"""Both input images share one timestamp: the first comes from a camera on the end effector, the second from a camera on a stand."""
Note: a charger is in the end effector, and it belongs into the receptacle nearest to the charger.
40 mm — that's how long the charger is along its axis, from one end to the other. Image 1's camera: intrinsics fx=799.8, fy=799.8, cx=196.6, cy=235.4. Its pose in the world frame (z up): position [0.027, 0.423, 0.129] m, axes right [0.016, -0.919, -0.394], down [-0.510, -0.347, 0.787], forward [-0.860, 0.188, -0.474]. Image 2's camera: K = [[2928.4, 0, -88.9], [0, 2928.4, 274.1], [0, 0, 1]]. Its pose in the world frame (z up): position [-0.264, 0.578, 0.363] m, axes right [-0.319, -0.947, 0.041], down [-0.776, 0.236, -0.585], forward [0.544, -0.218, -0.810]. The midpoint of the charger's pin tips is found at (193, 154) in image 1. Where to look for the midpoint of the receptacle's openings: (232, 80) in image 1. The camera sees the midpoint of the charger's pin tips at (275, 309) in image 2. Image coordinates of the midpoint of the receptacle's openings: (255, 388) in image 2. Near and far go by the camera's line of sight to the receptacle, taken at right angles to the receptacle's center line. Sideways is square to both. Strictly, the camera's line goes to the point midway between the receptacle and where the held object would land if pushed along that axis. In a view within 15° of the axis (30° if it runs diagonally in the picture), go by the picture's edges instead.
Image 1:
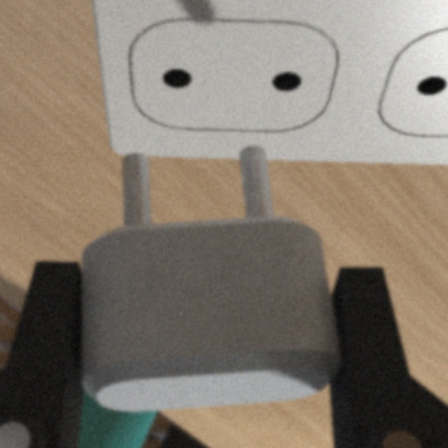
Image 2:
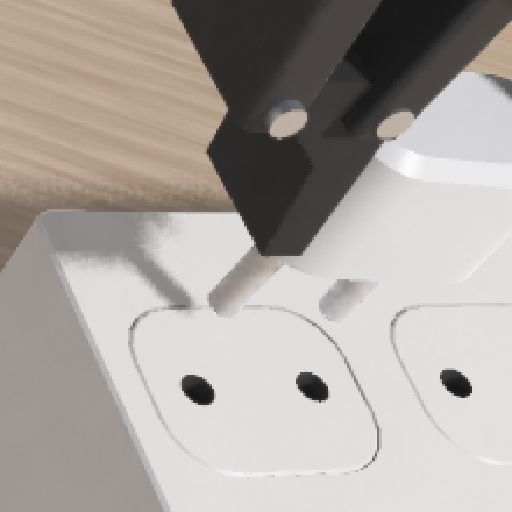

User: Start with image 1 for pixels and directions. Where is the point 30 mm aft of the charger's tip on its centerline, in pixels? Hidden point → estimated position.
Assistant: (208, 326)

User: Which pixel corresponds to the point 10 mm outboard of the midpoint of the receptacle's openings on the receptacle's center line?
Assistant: (231, 125)

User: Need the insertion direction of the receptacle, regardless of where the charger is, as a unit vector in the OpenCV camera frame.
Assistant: [0.02, -0.86, 0.51]

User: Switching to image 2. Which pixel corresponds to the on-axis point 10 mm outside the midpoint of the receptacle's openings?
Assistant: (291, 342)

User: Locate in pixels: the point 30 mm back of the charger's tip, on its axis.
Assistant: (414, 164)

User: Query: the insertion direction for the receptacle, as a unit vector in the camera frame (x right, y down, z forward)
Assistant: [-0.39, 0.63, 0.67]

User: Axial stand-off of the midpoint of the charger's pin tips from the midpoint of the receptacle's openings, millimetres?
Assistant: 16.5 mm

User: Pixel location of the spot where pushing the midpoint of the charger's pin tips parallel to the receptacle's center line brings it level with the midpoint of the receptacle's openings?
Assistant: (216, 386)

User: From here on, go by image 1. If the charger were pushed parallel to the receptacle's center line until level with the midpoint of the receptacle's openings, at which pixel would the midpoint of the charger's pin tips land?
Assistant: (196, 77)

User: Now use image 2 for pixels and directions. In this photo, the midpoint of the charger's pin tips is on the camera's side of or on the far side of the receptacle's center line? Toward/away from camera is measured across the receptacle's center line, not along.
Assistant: Camera's side

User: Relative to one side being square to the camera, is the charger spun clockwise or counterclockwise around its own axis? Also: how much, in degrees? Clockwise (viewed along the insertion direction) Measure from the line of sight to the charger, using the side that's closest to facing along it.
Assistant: Clockwise, 34°

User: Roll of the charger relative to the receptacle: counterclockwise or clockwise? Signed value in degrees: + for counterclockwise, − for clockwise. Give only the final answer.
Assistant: 1

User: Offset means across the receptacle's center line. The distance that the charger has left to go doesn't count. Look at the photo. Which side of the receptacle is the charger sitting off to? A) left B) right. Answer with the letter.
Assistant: A

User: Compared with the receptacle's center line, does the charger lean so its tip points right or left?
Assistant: Left

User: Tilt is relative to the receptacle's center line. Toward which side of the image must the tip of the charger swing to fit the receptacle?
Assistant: Right
